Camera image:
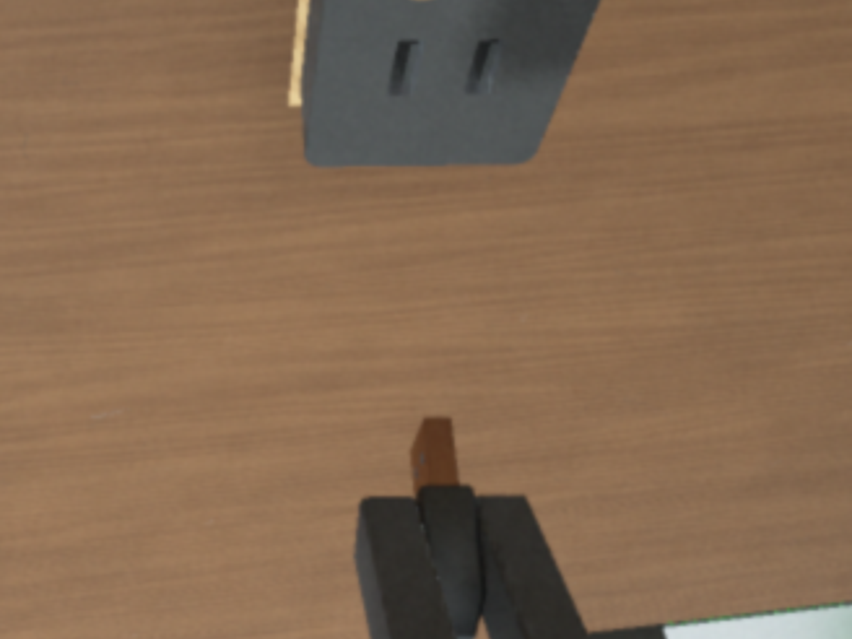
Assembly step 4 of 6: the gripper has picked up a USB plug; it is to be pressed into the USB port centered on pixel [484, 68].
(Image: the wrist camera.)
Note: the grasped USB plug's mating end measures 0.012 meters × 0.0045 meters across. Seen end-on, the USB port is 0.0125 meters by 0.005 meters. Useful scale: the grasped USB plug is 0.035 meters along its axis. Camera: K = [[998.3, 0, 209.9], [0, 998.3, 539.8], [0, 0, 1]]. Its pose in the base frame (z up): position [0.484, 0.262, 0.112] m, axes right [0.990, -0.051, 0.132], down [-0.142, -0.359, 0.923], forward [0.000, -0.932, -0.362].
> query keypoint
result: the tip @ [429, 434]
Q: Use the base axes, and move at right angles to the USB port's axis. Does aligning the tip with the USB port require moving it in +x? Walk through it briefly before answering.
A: Move right ≈ 16.7 mm, along [0.96, 0.25, 0.11]
Move away from the camera ≈ -1.3 mm, along [0.25, -0.97, 0.03]
x: 16.7 × 0.96 + -1.3 × 0.25 = 15.7 mm
So: Yes
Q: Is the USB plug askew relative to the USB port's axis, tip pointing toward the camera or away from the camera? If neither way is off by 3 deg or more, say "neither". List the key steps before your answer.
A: If it were straight, the USB plug would be seen about 63° from end-on
It's seen about 63° from end-on
Its tail end leans 63 - 63 = 0°
So: neither
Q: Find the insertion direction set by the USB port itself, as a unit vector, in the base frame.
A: [0.12, -0.01, -0.99]
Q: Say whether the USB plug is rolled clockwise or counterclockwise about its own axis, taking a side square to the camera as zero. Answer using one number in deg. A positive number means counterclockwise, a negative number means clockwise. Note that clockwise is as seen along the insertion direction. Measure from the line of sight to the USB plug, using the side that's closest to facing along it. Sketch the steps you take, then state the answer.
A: Across its tip, its midline runs from [415, 434] to [443, 434]
Square to the camera, that would run from [415, 436] to [444, 432]
So it's rolled about 14° clockwise
So: -14
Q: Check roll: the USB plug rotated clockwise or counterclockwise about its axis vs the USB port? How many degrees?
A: 0 deg
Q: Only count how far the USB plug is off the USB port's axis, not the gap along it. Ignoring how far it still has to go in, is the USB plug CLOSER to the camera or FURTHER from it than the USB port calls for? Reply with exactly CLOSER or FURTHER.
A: FURTHER
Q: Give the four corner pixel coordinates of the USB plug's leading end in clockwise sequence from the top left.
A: [423, 416], [452, 416], [435, 450], [409, 451]
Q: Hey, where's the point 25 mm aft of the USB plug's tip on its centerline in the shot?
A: [445, 580]
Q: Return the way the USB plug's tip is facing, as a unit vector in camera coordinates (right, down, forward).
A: [-0.02, -0.93, 0.37]
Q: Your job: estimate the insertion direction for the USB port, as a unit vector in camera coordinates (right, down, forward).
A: [-0.02, -0.93, 0.37]
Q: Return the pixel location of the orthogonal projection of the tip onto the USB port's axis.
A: [537, 414]
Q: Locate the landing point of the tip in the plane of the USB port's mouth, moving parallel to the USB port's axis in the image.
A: [393, 95]
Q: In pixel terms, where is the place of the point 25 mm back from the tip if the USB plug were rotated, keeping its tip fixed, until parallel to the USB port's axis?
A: [445, 580]
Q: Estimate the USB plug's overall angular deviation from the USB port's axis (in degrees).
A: 0 deg
